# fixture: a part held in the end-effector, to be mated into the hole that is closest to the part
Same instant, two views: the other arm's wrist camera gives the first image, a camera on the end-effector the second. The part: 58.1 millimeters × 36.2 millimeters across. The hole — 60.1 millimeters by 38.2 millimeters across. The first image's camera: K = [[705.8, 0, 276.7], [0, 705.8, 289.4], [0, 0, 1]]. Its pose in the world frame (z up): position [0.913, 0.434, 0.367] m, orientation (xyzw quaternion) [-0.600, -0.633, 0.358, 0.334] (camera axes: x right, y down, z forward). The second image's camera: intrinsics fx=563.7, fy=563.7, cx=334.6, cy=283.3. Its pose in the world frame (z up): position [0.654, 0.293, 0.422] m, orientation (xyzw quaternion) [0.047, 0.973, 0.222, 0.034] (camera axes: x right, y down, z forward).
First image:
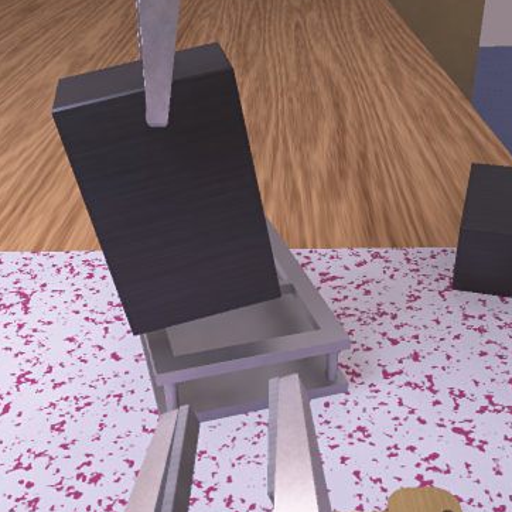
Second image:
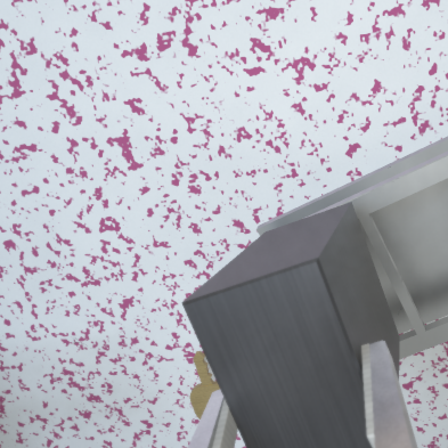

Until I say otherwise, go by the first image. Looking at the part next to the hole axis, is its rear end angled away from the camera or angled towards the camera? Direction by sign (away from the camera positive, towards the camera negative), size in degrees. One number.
-2
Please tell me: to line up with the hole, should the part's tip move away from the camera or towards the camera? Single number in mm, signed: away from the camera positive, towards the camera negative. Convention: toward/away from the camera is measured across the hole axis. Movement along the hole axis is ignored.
2.4
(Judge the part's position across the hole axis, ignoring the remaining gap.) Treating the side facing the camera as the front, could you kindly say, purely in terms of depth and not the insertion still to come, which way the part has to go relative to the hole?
Toward the back
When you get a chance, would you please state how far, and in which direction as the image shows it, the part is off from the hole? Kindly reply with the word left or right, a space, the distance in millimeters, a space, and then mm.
left 13.4 mm
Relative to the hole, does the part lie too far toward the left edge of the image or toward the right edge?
It lies too far toward the left edge.
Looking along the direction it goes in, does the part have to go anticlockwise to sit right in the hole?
Yes
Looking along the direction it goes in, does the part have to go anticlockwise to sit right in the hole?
Yes
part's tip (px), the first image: [203, 292]
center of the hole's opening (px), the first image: [237, 317]
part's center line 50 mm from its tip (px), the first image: [171, 180]
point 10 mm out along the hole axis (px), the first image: [236, 296]
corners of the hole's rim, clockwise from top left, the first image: [158, 305], [291, 283], [321, 329], [174, 356]
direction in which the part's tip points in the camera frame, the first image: [0.17, 0.82, 0.55]
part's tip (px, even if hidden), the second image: [333, 284]
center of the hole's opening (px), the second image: [348, 296]
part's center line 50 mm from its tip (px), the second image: [315, 330]
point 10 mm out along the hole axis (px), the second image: [348, 307]
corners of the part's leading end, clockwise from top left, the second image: [268, 232], [350, 203], [397, 335], [318, 358]
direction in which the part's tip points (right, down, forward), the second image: [0.12, -0.28, 0.95]
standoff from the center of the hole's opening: 14.3 mm
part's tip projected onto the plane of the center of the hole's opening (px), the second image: [335, 270]
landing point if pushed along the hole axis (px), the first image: [205, 322]
